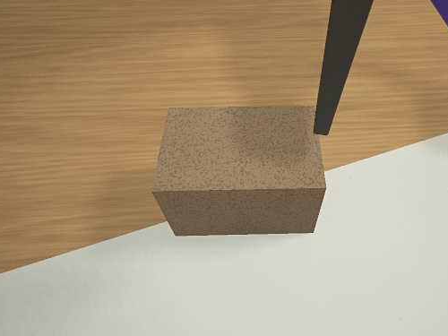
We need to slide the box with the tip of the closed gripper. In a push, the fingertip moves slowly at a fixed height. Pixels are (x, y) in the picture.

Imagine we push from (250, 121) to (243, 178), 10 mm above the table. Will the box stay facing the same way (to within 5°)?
Yes.
